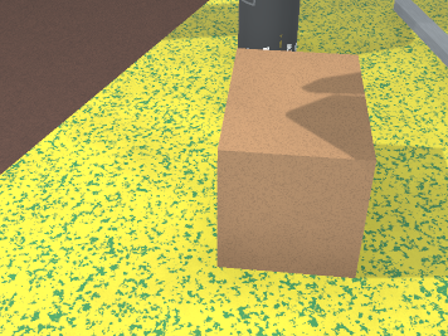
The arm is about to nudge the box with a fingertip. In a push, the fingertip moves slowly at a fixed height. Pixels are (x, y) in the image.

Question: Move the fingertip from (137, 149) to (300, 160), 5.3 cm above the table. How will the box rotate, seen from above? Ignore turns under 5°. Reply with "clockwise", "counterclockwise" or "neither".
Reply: counterclockwise

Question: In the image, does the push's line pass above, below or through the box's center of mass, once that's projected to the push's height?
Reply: Below it

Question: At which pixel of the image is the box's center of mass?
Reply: (291, 154)
